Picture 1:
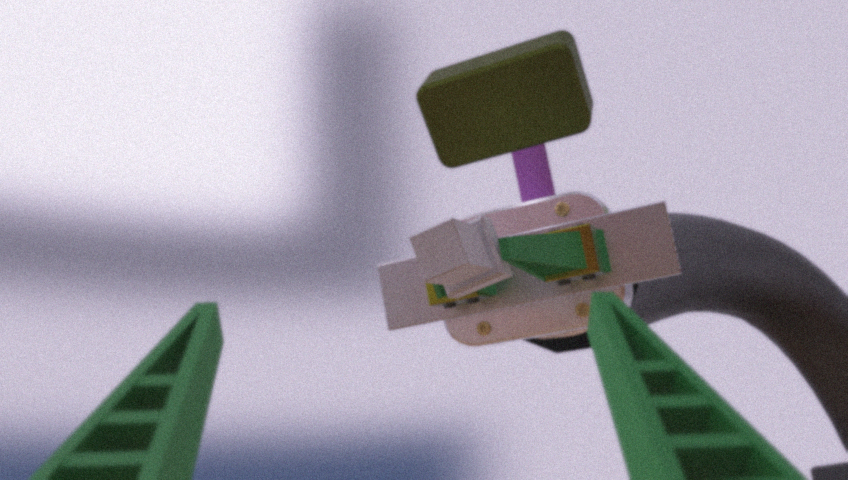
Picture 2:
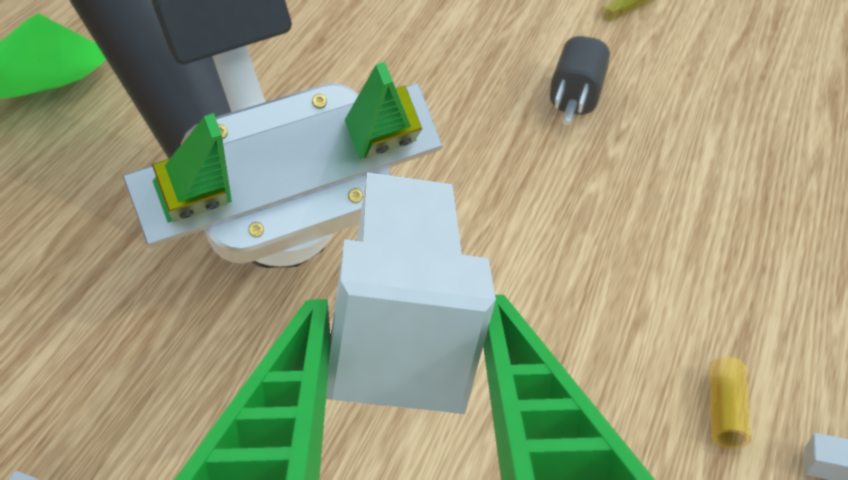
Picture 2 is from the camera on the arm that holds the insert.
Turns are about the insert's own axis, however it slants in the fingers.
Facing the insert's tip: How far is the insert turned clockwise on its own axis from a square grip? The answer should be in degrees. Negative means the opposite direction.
-10
